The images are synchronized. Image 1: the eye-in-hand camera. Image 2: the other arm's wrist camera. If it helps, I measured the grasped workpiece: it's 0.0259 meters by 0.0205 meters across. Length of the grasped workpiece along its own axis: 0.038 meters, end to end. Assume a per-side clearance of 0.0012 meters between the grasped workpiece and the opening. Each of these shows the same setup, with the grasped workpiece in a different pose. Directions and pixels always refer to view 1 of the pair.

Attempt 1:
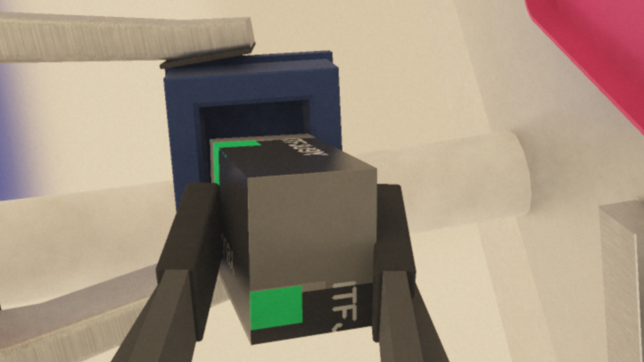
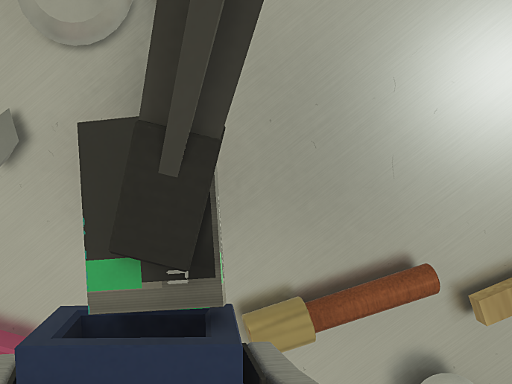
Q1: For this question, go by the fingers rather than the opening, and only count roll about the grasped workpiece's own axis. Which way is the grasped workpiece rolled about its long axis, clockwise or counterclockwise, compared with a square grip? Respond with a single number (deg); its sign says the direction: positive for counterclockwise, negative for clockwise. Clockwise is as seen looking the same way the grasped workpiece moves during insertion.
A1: 0.8

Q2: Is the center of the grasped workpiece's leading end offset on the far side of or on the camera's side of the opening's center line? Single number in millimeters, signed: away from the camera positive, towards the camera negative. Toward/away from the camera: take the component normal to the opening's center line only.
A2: 5.2

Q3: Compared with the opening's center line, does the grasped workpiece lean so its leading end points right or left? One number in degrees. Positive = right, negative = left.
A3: -10.6

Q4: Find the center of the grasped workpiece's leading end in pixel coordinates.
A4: (261, 197)

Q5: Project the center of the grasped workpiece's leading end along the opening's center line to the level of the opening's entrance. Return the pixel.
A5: (260, 194)

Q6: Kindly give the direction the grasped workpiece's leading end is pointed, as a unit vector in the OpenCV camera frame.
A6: [-0.32, -0.12, 0.94]

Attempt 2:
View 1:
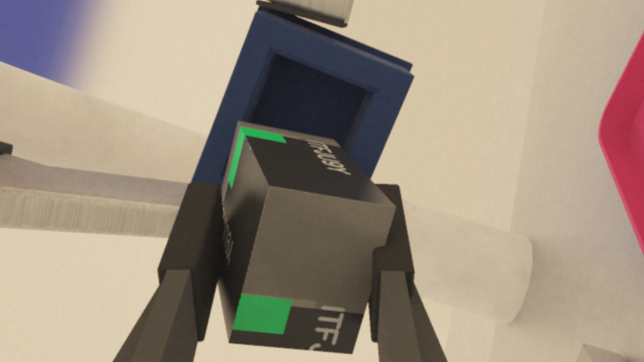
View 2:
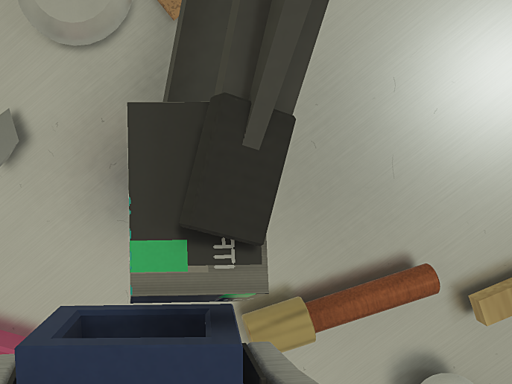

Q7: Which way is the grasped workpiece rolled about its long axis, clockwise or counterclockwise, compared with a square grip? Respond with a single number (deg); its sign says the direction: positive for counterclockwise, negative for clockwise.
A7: -14.8

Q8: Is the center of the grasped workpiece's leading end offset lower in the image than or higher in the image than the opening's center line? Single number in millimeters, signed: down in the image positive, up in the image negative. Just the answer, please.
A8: 10.6

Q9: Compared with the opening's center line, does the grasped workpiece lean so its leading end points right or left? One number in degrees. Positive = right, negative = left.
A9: -14.4

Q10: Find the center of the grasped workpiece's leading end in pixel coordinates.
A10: (271, 189)

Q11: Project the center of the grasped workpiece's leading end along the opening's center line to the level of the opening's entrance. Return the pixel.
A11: (273, 182)

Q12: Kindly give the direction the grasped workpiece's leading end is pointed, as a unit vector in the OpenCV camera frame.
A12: [-0.26, -0.25, 0.93]
